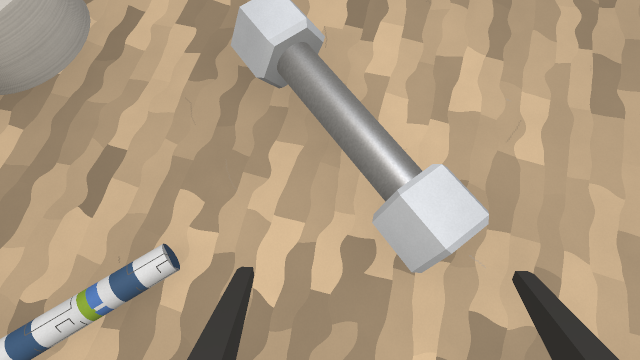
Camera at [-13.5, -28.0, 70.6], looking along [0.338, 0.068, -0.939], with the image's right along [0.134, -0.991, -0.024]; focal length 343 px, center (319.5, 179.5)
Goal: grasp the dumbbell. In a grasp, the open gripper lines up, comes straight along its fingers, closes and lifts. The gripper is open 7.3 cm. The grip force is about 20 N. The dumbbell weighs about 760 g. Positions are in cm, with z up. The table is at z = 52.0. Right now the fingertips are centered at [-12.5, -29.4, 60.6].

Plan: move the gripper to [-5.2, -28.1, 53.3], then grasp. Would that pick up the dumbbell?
No.
